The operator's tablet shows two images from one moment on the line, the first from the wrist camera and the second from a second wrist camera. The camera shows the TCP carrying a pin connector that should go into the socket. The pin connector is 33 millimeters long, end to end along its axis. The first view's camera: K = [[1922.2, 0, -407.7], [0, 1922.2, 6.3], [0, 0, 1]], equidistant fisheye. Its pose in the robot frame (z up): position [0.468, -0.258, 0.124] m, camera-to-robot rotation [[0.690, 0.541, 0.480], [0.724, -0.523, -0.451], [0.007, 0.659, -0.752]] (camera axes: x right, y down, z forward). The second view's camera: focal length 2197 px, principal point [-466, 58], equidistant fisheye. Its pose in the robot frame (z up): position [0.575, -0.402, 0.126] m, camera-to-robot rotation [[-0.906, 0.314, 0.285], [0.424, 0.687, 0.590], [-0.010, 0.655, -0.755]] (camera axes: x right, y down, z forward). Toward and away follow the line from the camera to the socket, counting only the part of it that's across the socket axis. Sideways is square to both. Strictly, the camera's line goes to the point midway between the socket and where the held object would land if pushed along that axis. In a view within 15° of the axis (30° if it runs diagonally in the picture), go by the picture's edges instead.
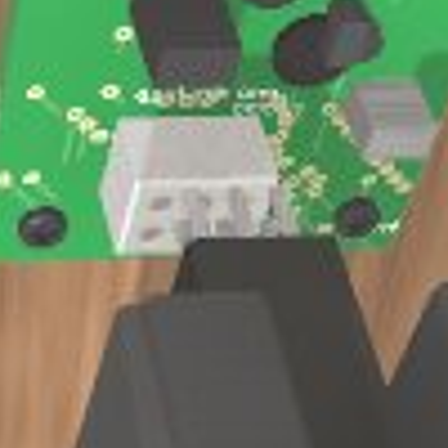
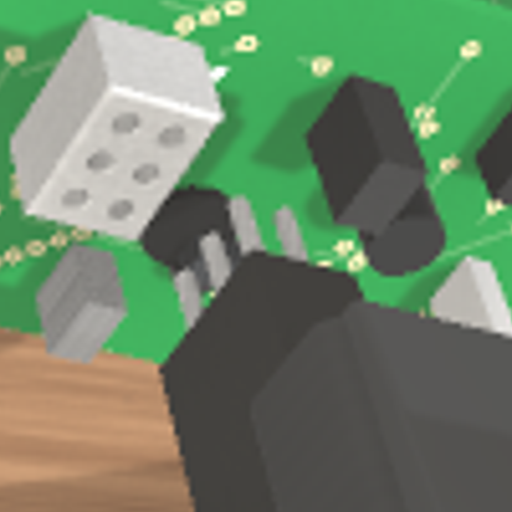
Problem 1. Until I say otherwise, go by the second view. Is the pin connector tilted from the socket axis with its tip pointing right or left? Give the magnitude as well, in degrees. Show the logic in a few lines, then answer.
Tip at [233, 246]
10 mm back along its center line: [268, 362]
If it were straight, that would be at [266, 362]
The difference has a component of 1.8 px right
At about 16.04 px/mm, that's 1.8 / 16.04 = 0.1 mm
Its tail end leans asin(0.1 / 10) = 1° that way, so its tip points left
Answer: left, 1°
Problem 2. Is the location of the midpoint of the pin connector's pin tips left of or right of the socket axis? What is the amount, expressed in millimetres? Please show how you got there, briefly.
Tip at [233, 246], socket at [124, 169]
Gap along the axis ≈ 5.3 mm
Pushed straight in, it lands at [216, 189]
Its miss has a component of 83.2 px right
Scale that way ≈ 15.04 px/mm
Offset = 83.2 / 15.04 = 5.5 mm
Answer: right, 5.5 mm
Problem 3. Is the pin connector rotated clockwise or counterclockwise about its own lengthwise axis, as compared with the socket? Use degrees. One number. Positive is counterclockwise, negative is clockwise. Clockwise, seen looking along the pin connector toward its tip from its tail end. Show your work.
Across its tip, its midline runs from [204, 239] to [261, 253]
Matched to the socket, that would run from [204, 239] to [261, 253]
So it's rolled about 0°
Answer: 0
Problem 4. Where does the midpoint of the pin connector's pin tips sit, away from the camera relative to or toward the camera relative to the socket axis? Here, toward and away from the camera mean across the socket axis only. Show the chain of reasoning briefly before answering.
The second view: tip at [233, 246], socket at [124, 169]
The first view: tip at [228, 208], socket at [198, 219]
Let g be the gap along the axis, d the offset away from the second view's camera, and s the offset to the right in the second view
s ≈ 5.5 mm
In the second view it looks 6.7 mm out along the axis: 0.72 g + 0.7 d - 0.02 s = 6.7
In the first view it looks 2.5 mm across the axis (right is positive): 0.96 d - 0.29 s = 2.5
Solving: g = 5.3 mm, d = 4.3 mm
Answer: away
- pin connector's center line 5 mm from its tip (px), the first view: [243, 257]
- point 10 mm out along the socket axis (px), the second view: [153, 281]
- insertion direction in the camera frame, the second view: [0.01, -0.66, 0.76]
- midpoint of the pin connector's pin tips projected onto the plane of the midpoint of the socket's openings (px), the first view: [212, 158]
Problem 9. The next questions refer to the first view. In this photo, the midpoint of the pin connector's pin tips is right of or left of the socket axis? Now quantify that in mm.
right, 2.6 mm
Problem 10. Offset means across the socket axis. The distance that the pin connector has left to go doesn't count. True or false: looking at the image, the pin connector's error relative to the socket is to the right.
True
